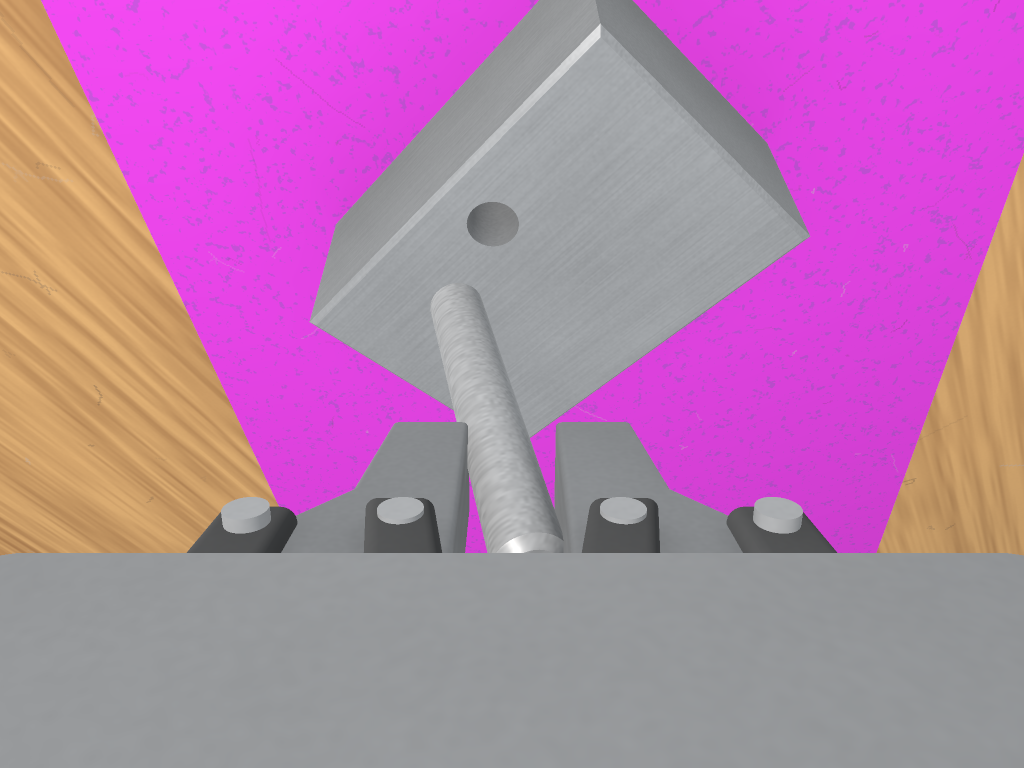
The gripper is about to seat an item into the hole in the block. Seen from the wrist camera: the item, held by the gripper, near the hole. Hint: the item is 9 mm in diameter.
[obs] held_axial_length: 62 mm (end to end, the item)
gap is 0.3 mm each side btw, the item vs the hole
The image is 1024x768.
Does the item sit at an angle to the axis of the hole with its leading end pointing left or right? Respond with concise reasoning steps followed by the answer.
Leading end at (455, 302)
50 mm back along its center line: (511, 496)
If it were straight, that would be at (437, 543)
The difference has a component of 71.2 px right
At about 7.89 px/mm, that's 71.2 / 7.89 = 9.0 mm
Its back end leans asin(9.0 / 50) = 10° that way, so its leading end points left
Final answer: Left
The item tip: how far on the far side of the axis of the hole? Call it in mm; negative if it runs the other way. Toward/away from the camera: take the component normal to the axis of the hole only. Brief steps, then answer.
Leading end at (455, 302), hole at (492, 224)
Gap along the axis ≈ 17.9 mm
Pushed straight in, it lands at (459, 243)
Its miss has a component of 20.9 px away from the camera
Scale that way ≈ 4.52 px/mm
Offset = 20.9 / 4.52 = 4.6 mm
Final answer: 4.6
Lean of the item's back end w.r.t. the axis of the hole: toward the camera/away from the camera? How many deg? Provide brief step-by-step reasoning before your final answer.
If it were straight, the item would be seen about 39° from end-on
It's seen about 30° from end-on
Its back end leans 39 - 30 = 9° toward the camera, so its leading end points away from the camera
Final answer: Toward, 9°
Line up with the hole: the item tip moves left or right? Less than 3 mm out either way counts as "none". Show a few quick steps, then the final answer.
Leading end at (455, 302), hole at (492, 224)
Gap along the axis ≈ 17.9 mm
Pushed straight in, it lands at (459, 243)
Its miss has a component of 31.9 px left
Scale that way ≈ 5.36 px/mm
Offset = 31.9 / 5.36 = 6.0 mm
Final answer: Right
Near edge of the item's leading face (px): (455, 286)
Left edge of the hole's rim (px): (466, 222)
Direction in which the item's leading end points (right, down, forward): [-0.19, -0.56, 0.81]
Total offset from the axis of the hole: 7.5 mm
